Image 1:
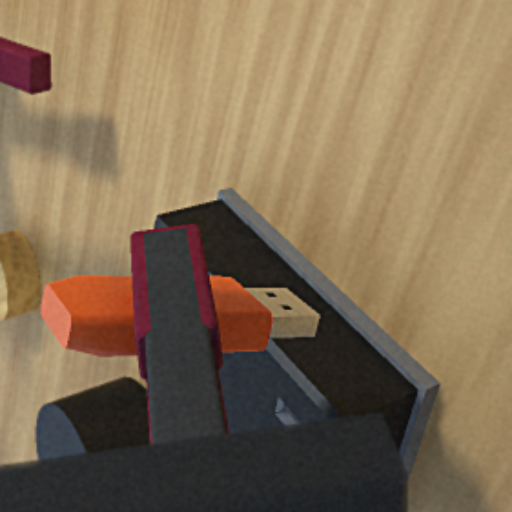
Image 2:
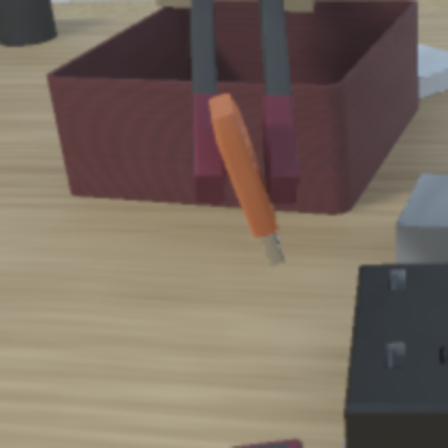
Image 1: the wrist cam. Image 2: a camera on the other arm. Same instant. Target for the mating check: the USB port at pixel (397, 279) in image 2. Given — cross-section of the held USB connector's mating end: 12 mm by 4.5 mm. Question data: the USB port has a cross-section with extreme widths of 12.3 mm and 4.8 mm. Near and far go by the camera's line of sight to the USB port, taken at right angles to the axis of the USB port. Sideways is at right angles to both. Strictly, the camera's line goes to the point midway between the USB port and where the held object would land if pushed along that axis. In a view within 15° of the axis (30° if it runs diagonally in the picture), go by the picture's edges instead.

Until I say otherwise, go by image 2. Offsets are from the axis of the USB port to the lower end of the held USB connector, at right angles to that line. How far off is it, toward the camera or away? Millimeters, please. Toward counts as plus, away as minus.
-5.5 mm

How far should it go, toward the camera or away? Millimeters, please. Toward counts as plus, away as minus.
+5.5 mm

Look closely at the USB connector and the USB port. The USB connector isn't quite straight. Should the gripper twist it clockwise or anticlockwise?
clockwise

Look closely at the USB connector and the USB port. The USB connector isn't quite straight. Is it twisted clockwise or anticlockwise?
anticlockwise

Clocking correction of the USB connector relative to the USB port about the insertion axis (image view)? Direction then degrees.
CW 12 deg

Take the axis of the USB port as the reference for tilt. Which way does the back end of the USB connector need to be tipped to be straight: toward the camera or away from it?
The back end needs to be tipped away from the camera.

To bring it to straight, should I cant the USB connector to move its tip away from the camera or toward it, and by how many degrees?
Tip toward the camera, 8°

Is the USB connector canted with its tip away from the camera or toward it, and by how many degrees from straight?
Tip away from the camera, 8°

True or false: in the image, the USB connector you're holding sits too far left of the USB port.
True

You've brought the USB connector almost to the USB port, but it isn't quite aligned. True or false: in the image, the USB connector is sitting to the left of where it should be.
True

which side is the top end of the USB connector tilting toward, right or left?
left
